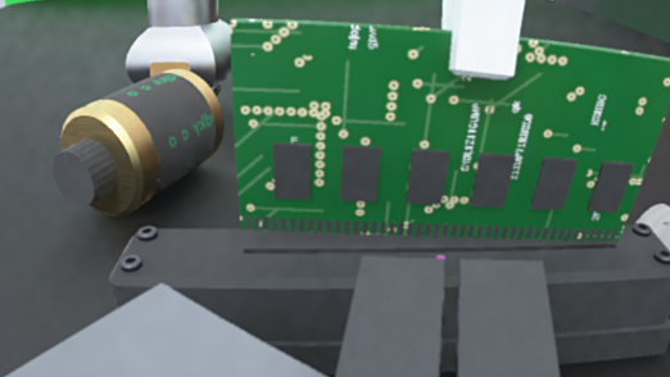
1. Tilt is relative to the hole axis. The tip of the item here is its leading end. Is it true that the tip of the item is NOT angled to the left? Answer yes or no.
no
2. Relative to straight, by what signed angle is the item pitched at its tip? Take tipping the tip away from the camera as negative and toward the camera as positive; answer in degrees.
-9°
